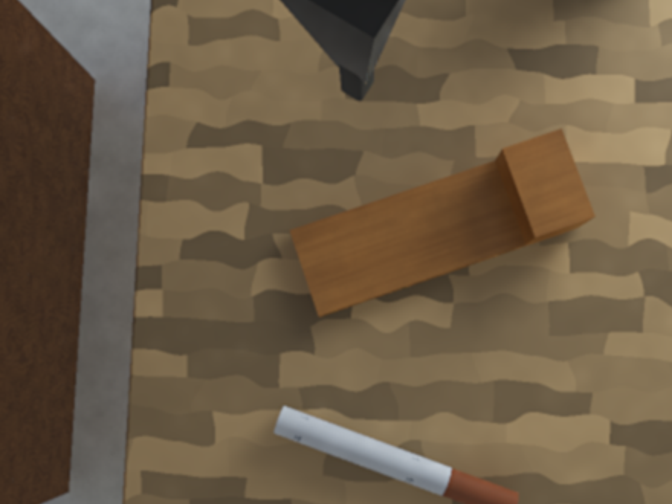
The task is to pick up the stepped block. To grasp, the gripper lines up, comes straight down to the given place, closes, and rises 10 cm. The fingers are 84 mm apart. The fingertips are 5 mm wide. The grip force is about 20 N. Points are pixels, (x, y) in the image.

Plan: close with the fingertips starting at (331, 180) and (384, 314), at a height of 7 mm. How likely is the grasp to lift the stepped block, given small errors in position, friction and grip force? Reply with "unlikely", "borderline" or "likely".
likely
